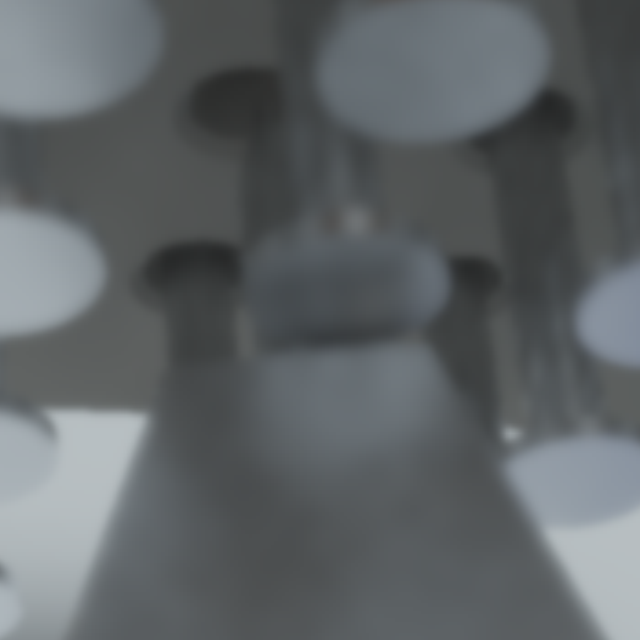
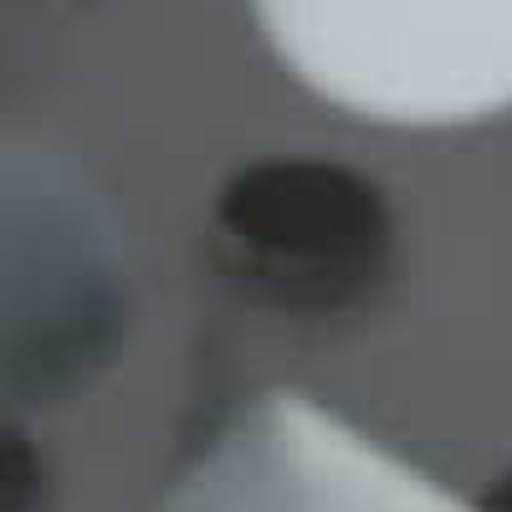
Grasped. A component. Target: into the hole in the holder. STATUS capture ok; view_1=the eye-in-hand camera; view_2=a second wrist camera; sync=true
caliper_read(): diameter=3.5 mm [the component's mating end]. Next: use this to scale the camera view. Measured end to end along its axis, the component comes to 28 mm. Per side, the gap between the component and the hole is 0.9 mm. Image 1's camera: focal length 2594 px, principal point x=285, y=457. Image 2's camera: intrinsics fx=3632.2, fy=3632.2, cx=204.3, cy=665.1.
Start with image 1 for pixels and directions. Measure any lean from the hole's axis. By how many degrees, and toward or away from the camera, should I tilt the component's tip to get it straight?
6 degrees, toward the camera.
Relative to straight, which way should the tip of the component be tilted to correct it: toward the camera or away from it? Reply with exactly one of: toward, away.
toward
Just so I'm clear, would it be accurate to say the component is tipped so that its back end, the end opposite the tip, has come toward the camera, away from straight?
Yes
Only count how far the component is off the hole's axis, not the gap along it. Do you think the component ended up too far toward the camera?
Yes
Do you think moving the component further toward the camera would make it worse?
Yes
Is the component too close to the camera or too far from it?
Too close
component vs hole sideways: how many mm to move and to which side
0.9 mm, left
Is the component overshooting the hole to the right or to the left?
right
